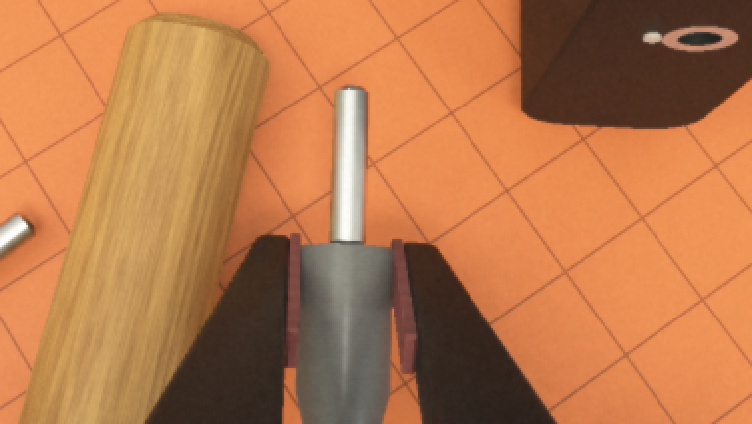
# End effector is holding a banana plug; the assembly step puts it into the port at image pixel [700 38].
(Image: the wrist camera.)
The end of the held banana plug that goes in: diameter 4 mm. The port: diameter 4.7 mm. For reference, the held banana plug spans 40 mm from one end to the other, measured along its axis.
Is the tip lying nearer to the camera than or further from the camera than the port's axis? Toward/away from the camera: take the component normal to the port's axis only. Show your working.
Tip at (352, 87), port at (700, 38)
Gap along the axis ≈ 4.3 mm
Pushed straight in, it lands at (353, 51)
Its miss has a component of 12.6 px further from the camera
Scale that way ≈ 2.89 px/mm
Offset = 12.6 / 2.89 = 4.4 mm
=> further
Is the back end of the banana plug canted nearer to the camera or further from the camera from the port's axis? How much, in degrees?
5 degrees further
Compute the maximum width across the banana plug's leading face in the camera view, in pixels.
24
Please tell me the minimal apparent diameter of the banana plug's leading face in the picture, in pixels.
5
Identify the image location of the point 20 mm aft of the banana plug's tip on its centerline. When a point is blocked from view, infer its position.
(346, 265)
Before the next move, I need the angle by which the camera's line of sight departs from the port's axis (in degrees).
71
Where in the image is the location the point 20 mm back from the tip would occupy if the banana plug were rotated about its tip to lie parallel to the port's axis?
(344, 263)
